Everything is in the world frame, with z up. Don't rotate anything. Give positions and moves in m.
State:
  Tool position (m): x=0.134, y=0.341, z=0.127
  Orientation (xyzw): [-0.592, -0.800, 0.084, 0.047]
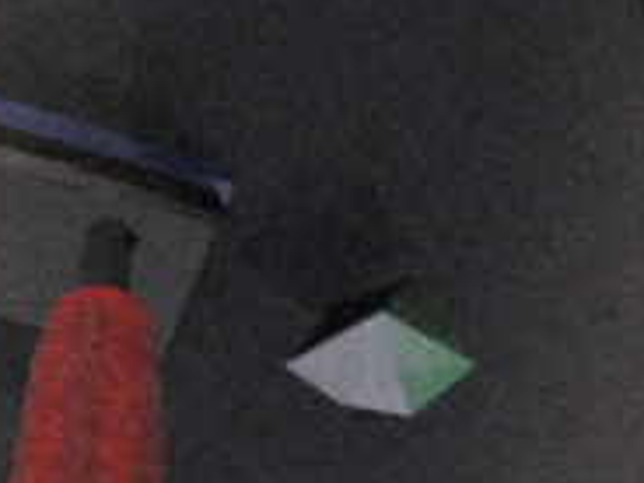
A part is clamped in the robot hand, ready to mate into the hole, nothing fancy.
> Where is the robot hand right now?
x=0.134, y=0.341, z=0.127
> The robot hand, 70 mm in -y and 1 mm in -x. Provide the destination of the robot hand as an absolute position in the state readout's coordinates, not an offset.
x=0.133, y=0.271, z=0.127
